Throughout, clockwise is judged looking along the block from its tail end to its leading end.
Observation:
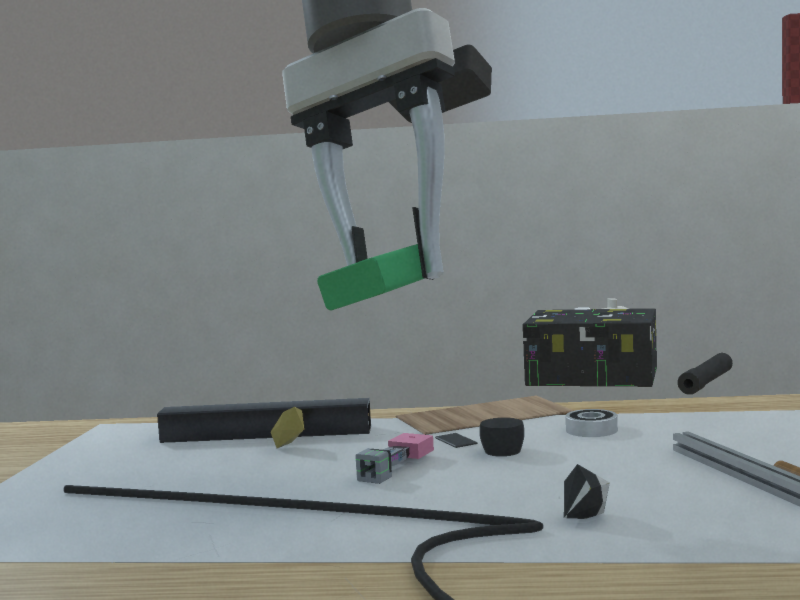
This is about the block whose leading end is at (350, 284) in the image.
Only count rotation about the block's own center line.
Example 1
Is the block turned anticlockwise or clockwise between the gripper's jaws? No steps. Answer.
clockwise

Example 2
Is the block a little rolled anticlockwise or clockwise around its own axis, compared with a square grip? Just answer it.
clockwise
